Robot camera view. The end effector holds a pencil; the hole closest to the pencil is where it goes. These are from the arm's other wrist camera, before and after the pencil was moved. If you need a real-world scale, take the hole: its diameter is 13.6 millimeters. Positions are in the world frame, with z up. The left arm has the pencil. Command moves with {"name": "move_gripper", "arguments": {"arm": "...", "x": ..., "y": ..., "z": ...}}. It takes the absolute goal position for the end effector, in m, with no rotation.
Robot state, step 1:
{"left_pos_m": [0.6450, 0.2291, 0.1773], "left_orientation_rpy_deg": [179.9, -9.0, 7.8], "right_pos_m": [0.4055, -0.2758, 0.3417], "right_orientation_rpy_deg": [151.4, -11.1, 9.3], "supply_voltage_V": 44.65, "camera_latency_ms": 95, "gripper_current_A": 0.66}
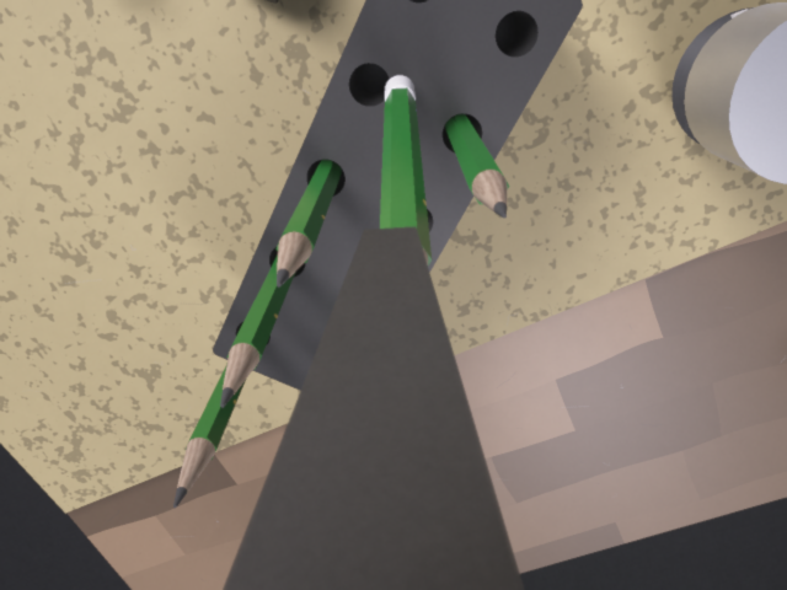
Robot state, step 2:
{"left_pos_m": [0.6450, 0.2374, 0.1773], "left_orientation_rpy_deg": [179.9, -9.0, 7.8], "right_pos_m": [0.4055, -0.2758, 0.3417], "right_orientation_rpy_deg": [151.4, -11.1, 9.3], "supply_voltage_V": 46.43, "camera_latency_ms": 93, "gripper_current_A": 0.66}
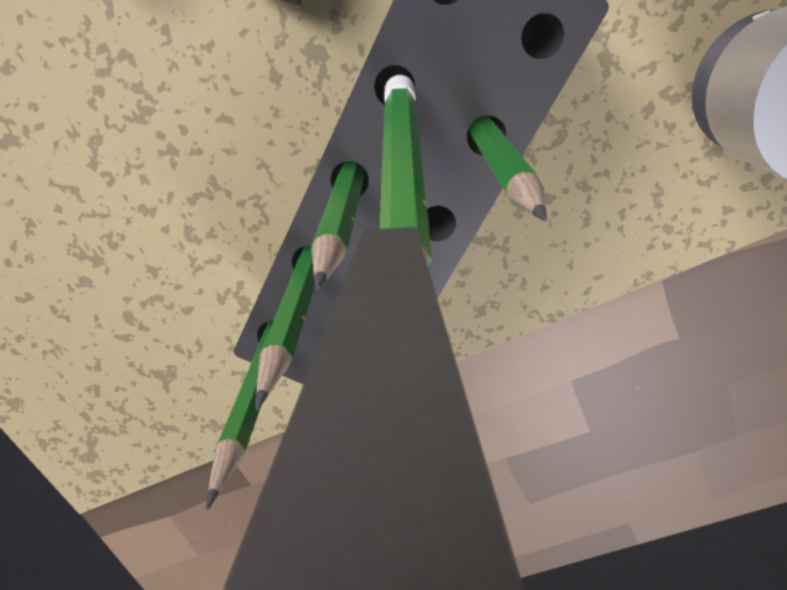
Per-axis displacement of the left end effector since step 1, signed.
[0.0000, 0.0083, 0.0000]
